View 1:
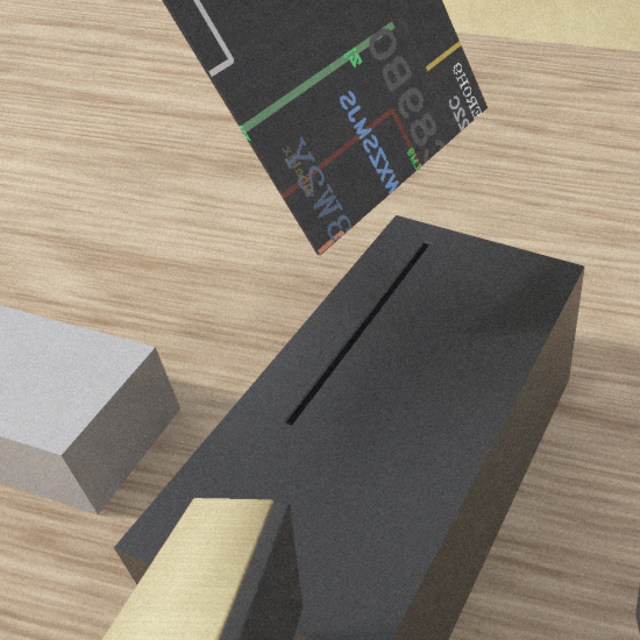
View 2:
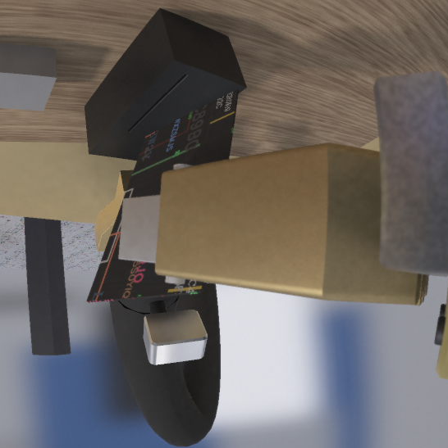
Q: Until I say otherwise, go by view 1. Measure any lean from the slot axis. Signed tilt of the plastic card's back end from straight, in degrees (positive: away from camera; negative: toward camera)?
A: +15°
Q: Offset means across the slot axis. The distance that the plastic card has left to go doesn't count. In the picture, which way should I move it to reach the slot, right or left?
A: left
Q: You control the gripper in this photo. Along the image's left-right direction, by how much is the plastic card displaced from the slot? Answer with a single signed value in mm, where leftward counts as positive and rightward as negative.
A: -11 mm
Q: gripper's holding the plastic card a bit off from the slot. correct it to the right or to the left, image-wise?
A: to the left
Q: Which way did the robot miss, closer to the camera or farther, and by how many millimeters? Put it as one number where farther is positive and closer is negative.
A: +20 mm
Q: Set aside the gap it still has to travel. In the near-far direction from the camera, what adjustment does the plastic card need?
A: Move it nearer the camera.
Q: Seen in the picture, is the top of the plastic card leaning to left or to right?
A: left
